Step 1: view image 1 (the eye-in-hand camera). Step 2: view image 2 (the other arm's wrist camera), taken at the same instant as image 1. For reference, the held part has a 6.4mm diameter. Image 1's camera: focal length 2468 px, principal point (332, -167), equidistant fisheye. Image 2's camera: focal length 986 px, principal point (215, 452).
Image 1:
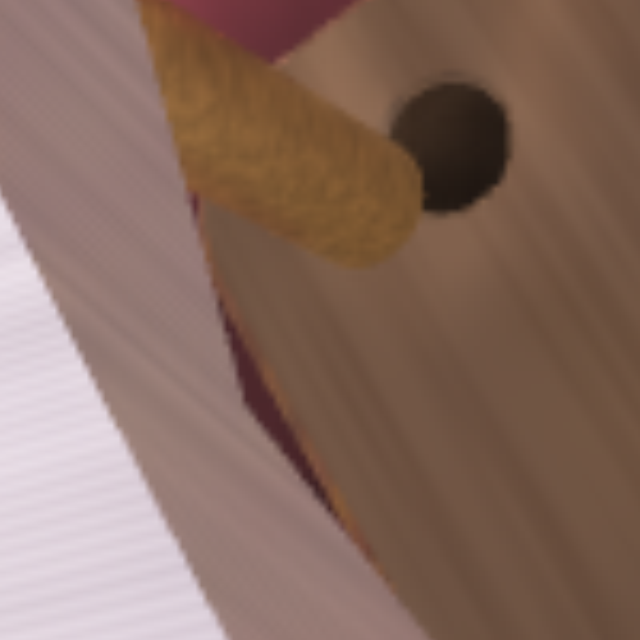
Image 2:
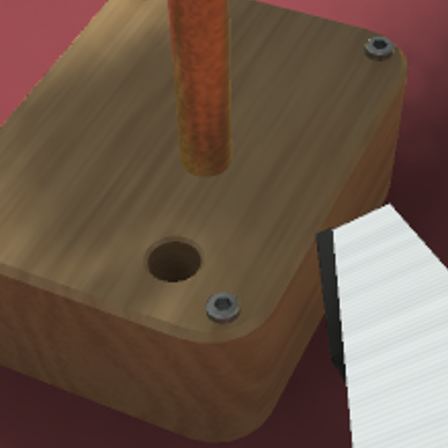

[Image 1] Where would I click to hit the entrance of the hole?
(443, 144)
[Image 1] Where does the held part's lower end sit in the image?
(369, 206)
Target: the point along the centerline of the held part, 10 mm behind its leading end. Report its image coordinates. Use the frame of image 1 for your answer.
(263, 146)
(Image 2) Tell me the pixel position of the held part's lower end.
(206, 161)
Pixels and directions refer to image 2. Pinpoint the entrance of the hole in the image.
(174, 259)
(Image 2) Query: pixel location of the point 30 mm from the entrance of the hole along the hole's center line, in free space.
(154, 61)
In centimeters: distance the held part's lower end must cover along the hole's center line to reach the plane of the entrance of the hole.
1.19 cm
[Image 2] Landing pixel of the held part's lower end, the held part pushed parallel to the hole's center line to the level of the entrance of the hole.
(209, 231)
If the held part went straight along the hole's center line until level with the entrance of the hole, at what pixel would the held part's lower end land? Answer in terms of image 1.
(468, 264)
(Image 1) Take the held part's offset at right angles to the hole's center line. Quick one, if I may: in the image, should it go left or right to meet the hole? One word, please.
left
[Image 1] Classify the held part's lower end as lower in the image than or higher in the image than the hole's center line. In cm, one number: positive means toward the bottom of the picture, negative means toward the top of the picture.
+0.66
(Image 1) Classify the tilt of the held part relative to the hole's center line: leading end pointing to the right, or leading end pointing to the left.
Right
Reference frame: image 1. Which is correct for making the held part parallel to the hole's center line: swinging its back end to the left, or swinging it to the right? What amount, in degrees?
2° right
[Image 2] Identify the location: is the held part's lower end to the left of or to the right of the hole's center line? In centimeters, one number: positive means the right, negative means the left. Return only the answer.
+0.50
